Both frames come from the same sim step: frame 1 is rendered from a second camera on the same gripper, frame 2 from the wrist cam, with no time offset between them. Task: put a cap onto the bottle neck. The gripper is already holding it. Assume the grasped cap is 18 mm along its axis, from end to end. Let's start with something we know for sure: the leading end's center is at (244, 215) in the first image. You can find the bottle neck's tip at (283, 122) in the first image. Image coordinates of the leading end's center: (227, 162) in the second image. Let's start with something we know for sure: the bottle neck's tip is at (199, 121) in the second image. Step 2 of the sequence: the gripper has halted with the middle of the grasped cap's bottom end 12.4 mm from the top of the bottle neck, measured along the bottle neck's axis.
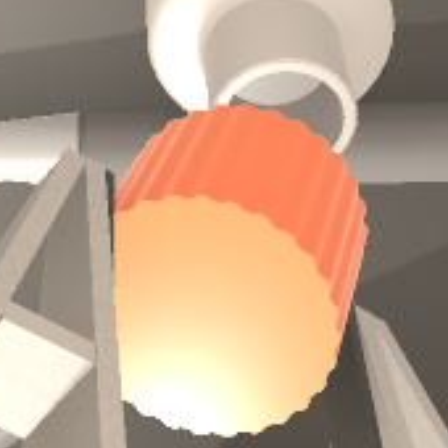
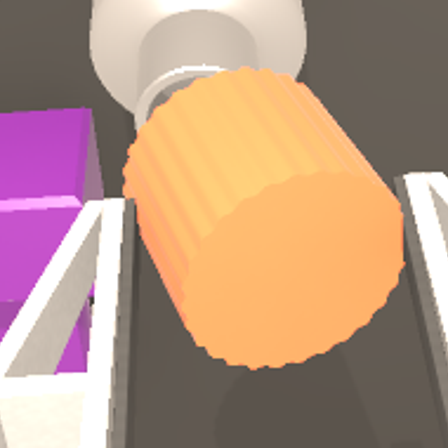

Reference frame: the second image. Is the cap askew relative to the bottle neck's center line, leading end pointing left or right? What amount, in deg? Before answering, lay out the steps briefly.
Leading end at (227, 162)
10 mm back along its center line: (265, 222)
If it were straight, that would be at (231, 229)
The difference has a component of 34.6 px right
At about 10.75 px/mm, that's 34.6 / 10.75 = 3.2 mm
Its rear end leans asin(3.2 / 10) = 19° that way, so its leading end points left
So: 19 degrees left

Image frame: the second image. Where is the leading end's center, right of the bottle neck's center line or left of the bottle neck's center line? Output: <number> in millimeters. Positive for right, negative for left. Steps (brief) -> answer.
Leading end at (227, 162), bottle neck at (199, 121)
Gap along the axis ≈ 12.4 mm
Pushed straight on, it lands at (223, 90)
Its miss has a component of 25.2 px right
Scale that way ≈ 9.22 px/mm
Offset = 25.2 / 9.22 = 2.7 mm
So: 2.7

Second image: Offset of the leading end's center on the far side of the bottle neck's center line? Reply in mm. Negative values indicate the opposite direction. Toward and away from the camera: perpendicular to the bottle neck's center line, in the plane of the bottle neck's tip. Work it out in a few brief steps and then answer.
The second image: leading end at (227, 162), bottle neck at (199, 121)
The first image: leading end at (244, 215), bottle neck at (283, 122)
Let g be the gap along the axis, d the offset away from the second image's camera, and s the offset to the right in the second image
s ≈ 2.7 mm
In the second image it looks 4.2 mm out along the axis: 0.59 g + 0.81 d - 0.01 s = 4.2
In the first image it looks 7.8 mm out along the axis: 0.59 g - 0.53 d - 0.61 s = 7.8
Solving: g = 12.5 mm, d = -3.9 mm
So: -3.9

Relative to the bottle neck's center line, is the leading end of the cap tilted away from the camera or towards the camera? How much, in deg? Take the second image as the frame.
1 degree away
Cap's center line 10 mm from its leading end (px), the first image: (221, 271)
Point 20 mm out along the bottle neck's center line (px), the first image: (305, 260)
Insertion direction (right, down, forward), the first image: [0.00, -0.54, 0.84]
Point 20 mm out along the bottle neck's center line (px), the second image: (203, 244)
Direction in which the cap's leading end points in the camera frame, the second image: [-0.33, -0.47, 0.82]
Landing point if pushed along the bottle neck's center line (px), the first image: (235, 133)

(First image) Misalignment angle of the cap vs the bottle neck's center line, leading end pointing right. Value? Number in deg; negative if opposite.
14
